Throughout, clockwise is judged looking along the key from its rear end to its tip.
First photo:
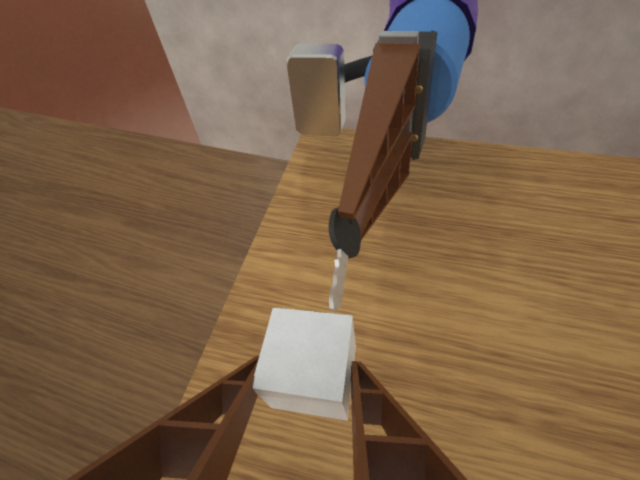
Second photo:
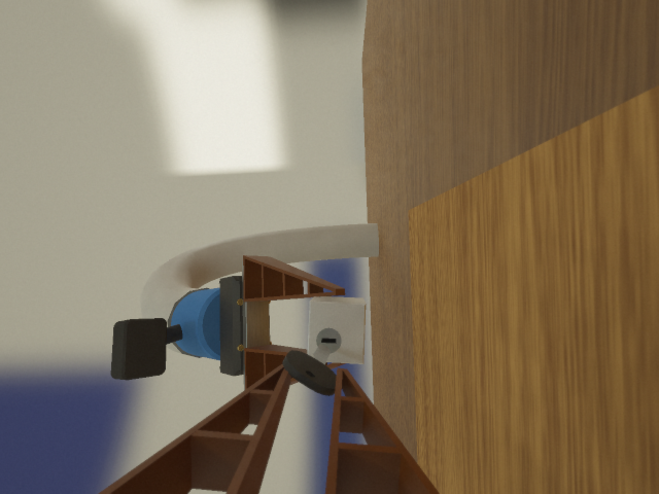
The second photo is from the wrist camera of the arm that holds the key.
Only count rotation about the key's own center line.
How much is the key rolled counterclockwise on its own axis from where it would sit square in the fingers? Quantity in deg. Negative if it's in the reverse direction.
-27
